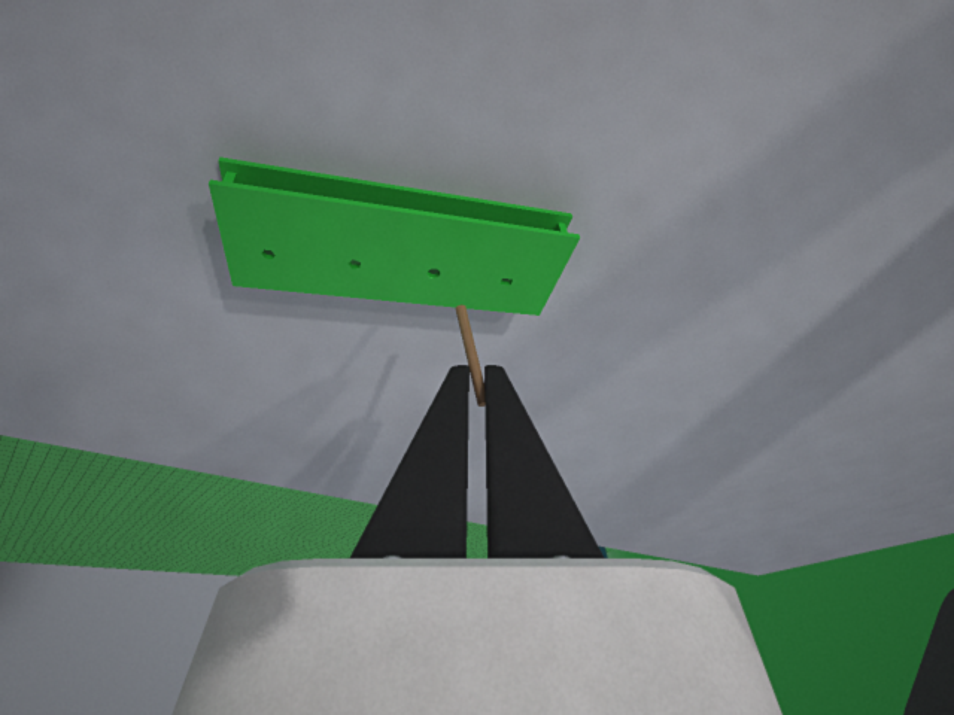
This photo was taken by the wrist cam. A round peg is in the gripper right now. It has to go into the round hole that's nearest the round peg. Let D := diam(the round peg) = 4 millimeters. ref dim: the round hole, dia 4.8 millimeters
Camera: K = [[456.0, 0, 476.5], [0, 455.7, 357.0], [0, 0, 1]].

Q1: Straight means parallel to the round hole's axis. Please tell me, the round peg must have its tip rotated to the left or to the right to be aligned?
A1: To the right.
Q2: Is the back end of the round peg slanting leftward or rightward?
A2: It slants rightward.
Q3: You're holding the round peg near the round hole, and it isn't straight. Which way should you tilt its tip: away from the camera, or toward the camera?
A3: away
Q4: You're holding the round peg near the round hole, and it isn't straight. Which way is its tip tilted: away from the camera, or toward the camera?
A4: toward
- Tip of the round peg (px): (460, 307)
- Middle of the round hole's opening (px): (433, 273)
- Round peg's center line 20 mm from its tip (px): (471, 354)
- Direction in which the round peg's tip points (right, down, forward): [-0.21, -0.88, 0.42]
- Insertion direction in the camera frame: [-0.10, -0.80, 0.59]
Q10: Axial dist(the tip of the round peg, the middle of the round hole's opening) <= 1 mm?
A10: No
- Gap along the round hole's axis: 19.0 mm
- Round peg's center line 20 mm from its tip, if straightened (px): (464, 349)
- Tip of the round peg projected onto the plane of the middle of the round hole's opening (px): (456, 272)
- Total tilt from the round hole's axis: 13 degrees
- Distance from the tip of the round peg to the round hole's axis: 9.2 mm
